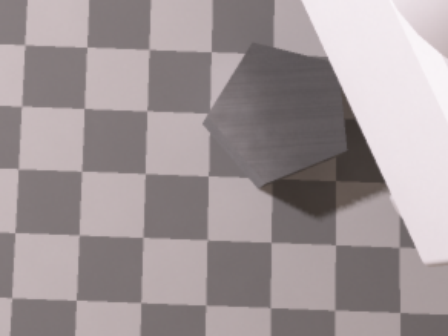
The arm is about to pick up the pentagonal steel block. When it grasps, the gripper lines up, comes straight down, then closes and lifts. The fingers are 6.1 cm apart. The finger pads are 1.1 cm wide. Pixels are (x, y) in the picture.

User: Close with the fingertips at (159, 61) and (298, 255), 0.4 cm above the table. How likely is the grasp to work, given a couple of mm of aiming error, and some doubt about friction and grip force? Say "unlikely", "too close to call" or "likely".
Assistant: likely
